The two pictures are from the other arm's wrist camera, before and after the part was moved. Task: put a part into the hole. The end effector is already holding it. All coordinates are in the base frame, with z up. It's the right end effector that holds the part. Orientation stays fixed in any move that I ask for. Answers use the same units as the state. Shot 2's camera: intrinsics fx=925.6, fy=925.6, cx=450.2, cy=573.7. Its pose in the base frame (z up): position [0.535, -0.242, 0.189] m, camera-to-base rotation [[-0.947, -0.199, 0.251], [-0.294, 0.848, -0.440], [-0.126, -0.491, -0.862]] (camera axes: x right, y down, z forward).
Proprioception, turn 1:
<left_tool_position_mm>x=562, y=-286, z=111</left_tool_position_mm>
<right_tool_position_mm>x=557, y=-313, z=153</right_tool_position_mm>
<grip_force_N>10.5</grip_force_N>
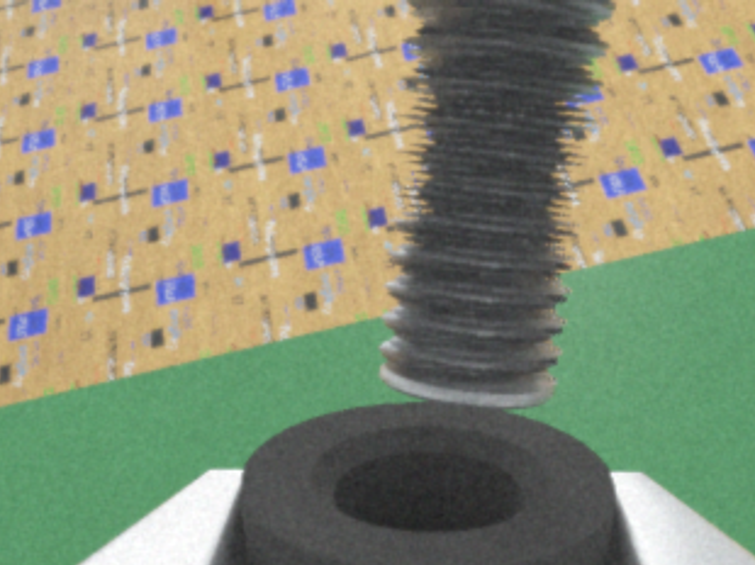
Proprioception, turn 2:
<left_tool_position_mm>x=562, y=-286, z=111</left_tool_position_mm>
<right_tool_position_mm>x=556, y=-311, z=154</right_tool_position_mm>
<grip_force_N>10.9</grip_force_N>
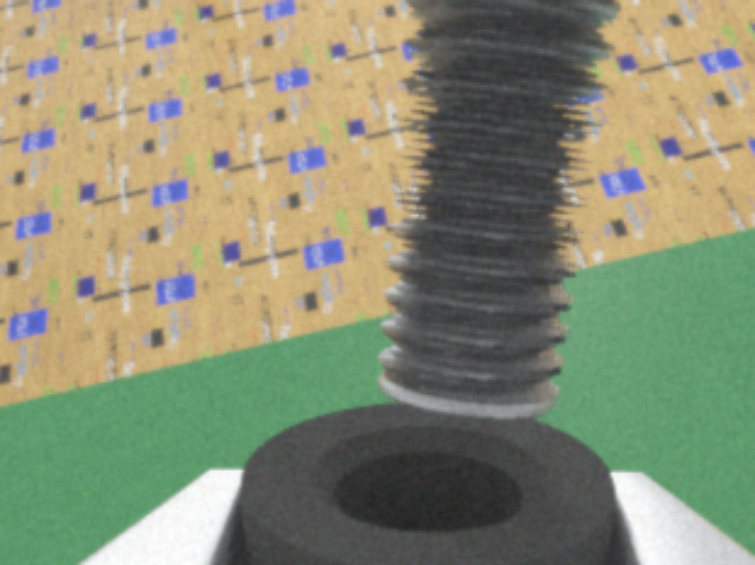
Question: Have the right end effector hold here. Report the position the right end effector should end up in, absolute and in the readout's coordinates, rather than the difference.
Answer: x=556, y=-311, z=154

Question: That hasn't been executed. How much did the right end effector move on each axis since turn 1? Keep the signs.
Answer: x=-1, y=2, z=1
